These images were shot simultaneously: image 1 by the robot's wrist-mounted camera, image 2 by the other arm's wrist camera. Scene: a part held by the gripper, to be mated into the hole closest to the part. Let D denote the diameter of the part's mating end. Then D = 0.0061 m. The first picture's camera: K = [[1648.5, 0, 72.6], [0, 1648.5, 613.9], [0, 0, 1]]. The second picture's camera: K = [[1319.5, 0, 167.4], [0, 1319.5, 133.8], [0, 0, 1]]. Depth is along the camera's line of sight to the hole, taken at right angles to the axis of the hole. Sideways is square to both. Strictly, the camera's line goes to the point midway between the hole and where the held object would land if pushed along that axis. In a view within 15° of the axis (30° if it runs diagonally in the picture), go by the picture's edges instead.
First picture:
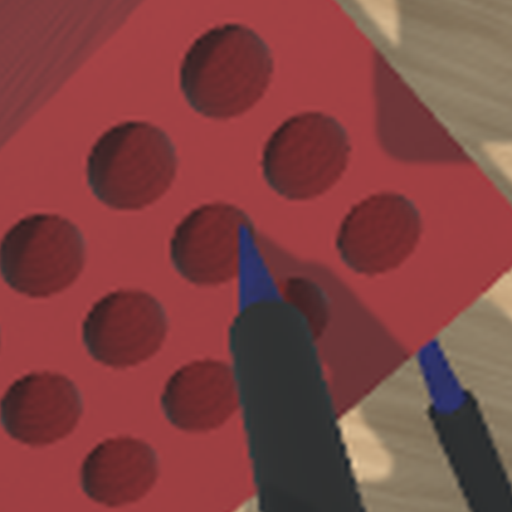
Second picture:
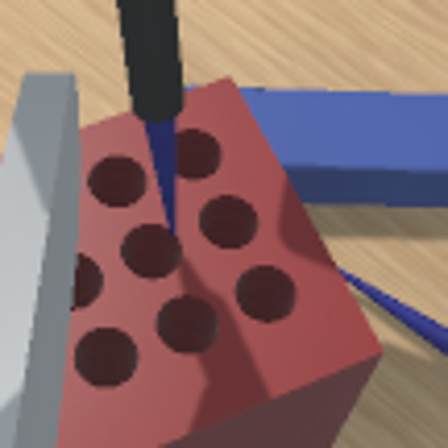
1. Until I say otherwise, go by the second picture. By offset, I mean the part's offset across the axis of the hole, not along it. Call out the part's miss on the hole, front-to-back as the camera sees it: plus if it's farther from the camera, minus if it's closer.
+2.5 mm
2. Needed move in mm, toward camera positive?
2.5 mm
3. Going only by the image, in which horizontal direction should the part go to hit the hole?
Leftward
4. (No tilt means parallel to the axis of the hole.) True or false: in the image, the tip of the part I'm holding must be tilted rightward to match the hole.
False
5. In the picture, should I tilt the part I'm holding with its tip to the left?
Yes
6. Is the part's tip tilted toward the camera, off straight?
Yes.
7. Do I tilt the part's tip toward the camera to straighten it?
No.
